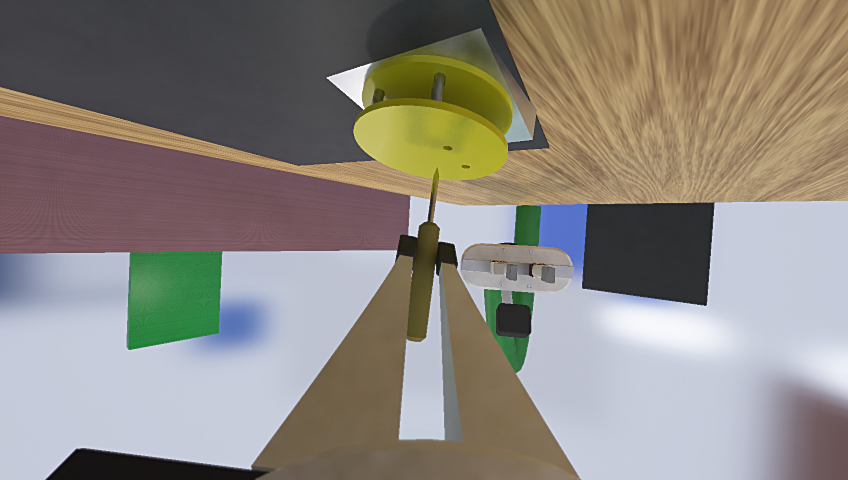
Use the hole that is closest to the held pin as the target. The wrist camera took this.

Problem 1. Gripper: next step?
Swing the held pin's back end 2.2 degrees left, pivoting on its tip. Move the held pin 3.2 mm right and 0.8 mm to the far side. Then guide it straight in.
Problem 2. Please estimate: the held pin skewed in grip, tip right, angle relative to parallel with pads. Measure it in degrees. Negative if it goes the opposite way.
-2.0
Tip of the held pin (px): (437, 167)
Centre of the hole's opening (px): (447, 148)
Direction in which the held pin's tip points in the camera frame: [0.13, -0.97, 0.18]
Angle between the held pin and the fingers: 55.1 degrees
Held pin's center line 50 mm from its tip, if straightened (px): (419, 271)
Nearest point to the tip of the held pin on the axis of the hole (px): (444, 169)
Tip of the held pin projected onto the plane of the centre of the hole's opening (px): (441, 146)
